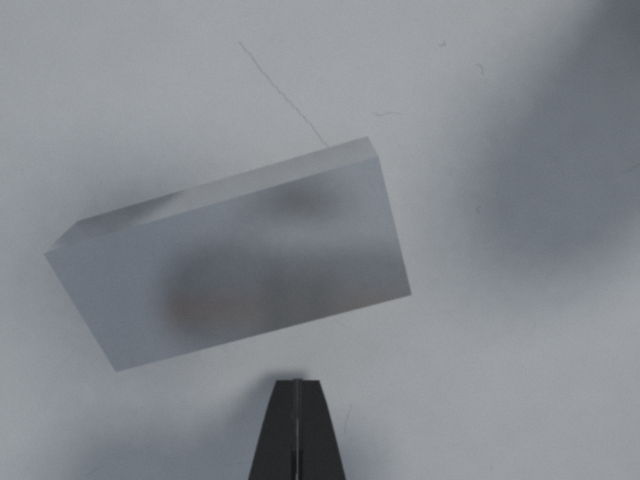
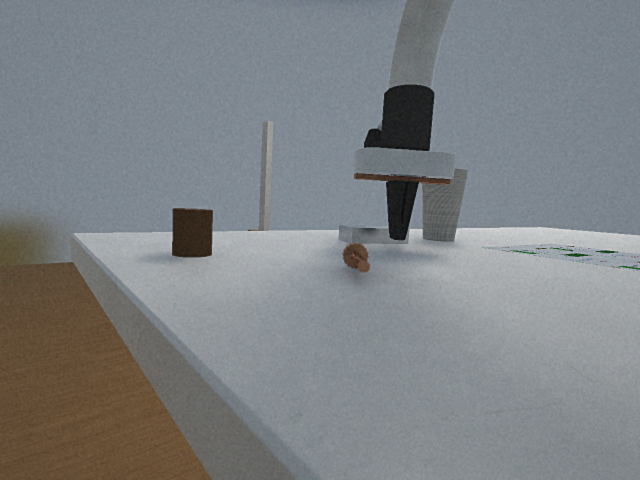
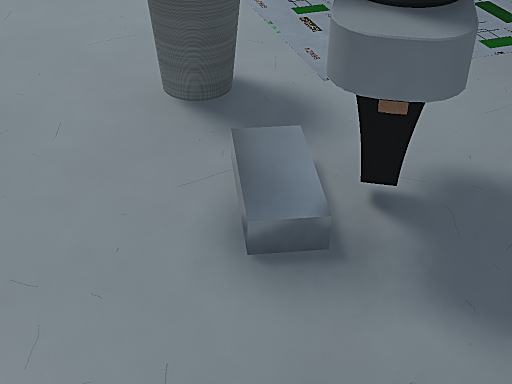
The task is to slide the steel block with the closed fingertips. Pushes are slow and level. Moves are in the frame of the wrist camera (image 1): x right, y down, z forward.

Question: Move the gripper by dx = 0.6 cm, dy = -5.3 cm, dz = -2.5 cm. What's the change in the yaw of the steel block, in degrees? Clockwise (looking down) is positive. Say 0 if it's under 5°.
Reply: -38

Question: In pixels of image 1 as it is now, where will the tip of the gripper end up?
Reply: [317, 227]
